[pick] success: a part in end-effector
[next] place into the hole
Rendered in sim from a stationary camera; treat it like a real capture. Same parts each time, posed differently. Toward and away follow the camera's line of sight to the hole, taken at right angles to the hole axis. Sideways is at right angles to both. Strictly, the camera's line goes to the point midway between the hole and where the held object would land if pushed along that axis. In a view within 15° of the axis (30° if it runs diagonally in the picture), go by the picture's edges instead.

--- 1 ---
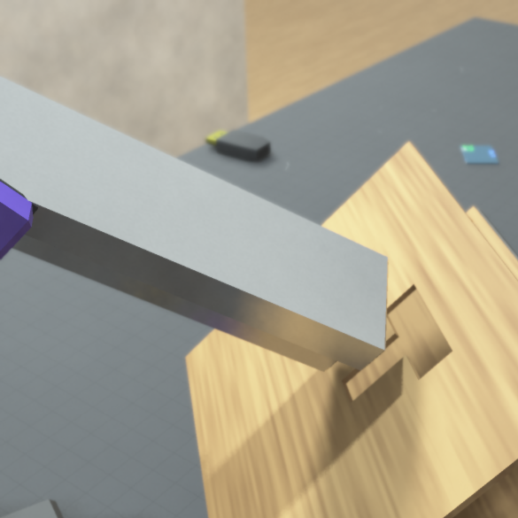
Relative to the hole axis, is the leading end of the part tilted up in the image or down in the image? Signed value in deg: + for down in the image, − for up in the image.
-14
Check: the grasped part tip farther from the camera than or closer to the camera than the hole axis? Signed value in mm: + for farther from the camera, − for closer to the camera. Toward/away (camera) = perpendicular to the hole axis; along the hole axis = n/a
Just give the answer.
6.6
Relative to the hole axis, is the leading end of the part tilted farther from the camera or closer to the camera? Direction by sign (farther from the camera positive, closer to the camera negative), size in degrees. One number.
-11
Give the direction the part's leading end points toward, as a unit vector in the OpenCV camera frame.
[0.86, 0.36, 0.35]

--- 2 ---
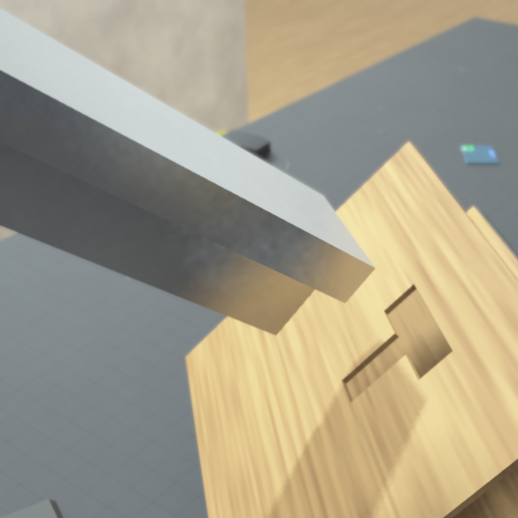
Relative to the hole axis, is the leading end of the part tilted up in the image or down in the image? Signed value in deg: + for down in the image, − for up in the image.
-10
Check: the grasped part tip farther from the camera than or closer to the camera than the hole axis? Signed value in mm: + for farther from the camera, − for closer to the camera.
-1.9
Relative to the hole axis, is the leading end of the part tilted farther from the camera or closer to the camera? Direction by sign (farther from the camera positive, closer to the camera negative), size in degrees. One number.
10
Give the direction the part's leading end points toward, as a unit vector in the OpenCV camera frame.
[0.69, 0.30, 0.65]

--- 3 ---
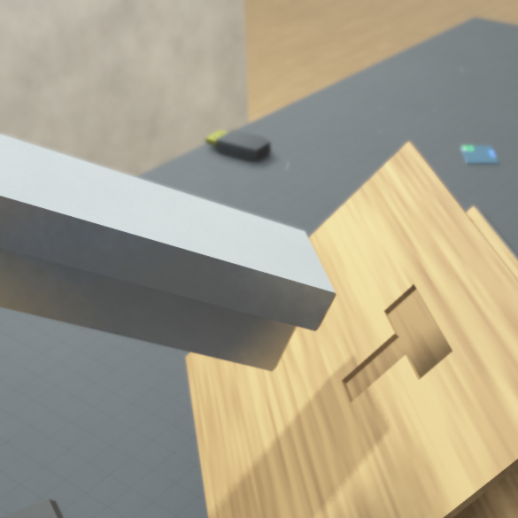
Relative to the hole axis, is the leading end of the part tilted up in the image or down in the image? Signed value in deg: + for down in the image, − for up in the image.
-20
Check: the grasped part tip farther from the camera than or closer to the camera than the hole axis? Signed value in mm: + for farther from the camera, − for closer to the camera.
1.5
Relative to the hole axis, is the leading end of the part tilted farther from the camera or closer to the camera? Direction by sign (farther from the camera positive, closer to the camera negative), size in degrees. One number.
-6
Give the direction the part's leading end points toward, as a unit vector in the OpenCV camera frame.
[0.88, 0.24, 0.42]

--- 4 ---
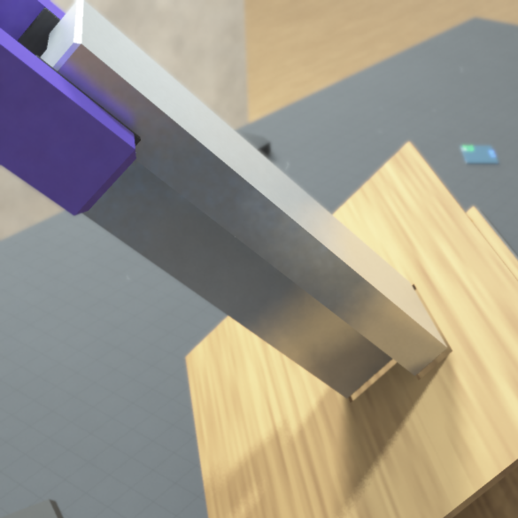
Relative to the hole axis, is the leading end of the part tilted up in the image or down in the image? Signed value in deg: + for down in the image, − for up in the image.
0
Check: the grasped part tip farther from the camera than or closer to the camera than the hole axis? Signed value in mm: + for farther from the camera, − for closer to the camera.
0.0
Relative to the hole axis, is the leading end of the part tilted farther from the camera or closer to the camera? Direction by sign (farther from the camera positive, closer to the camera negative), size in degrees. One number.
0
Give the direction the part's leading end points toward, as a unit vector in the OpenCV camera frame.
[0.67, 0.51, 0.53]
